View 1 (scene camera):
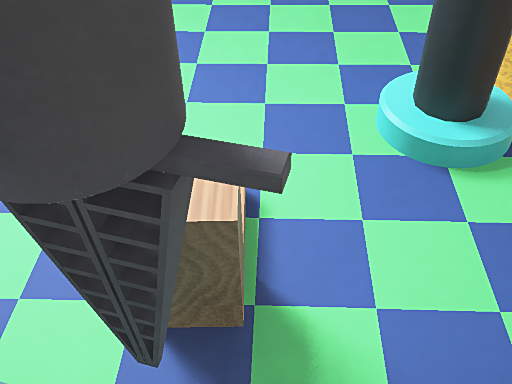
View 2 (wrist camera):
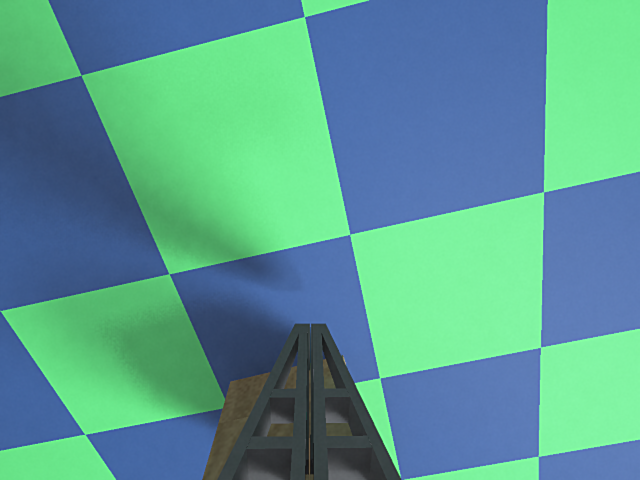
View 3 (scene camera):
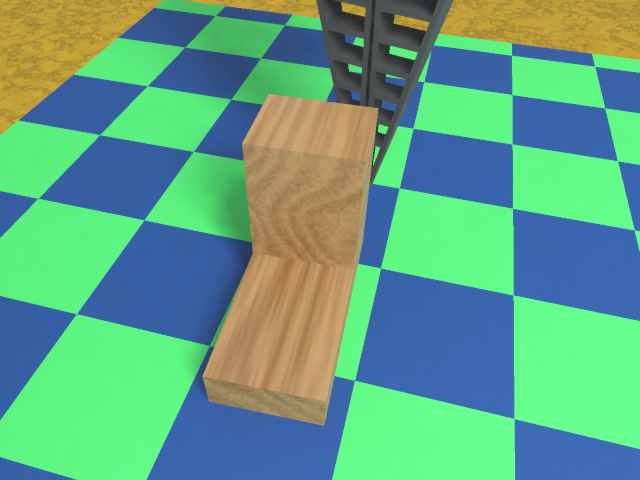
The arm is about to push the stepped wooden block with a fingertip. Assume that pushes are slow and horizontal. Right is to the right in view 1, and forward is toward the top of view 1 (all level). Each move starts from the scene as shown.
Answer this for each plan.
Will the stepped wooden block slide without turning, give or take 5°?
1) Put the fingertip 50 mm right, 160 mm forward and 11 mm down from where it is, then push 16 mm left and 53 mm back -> Yes.
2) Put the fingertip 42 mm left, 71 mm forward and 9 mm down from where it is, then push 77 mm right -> No.
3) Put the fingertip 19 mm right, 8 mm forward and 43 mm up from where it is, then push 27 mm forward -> Yes.
